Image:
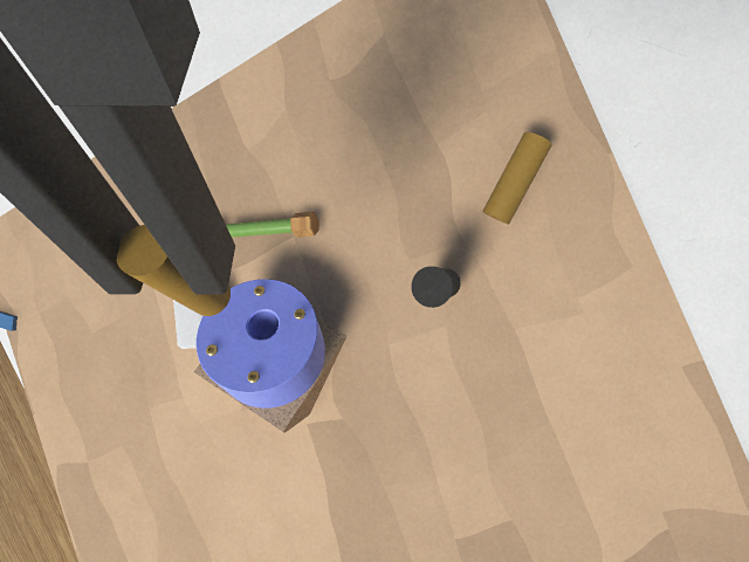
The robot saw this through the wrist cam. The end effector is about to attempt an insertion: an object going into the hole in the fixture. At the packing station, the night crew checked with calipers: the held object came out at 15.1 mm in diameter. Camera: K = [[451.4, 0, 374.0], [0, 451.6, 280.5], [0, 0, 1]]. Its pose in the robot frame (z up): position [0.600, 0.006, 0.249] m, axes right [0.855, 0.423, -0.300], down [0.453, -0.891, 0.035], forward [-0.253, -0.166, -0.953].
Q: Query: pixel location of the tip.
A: x=210, y=295

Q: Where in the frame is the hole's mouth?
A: x=262, y=324

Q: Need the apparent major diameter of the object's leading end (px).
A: 43 px

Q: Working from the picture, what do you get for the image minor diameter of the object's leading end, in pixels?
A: 37 px

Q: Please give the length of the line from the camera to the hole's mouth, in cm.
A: 24.2 cm

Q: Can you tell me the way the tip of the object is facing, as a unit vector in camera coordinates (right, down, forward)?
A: [0.08, 0.32, 0.94]

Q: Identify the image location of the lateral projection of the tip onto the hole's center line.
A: x=218, y=253

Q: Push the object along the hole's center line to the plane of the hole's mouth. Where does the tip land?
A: x=258, y=357

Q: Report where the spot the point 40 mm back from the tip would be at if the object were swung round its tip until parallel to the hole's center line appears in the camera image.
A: x=162, y=234

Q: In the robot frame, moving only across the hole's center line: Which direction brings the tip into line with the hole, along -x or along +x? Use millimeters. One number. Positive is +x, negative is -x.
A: -9

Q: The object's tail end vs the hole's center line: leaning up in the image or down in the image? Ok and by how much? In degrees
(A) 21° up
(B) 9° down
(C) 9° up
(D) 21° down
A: B

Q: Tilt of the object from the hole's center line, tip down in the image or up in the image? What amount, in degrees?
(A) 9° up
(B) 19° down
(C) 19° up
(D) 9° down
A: A

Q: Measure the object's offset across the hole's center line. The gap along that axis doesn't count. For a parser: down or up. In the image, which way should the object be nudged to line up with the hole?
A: up

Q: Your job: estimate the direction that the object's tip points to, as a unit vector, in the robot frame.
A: [-0.03, -0.41, -0.91]

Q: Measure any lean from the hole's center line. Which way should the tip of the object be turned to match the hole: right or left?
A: Left

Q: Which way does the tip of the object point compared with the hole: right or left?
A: Right

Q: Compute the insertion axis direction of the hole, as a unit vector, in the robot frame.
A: [0.00, -0.55, -0.83]
